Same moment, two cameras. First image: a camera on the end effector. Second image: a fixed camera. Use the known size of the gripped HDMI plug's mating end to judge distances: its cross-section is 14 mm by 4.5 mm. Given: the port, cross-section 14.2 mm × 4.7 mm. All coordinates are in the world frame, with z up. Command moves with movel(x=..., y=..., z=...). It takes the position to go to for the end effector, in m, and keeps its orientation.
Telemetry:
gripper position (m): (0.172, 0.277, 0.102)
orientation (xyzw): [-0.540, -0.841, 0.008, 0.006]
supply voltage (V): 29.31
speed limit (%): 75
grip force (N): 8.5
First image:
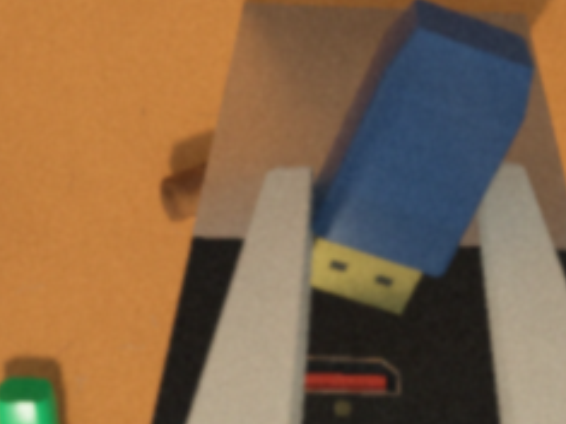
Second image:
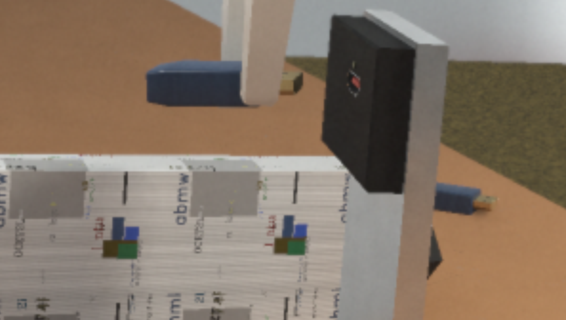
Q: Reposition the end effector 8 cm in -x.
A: movel(x=0.092, y=0.277, z=0.102)
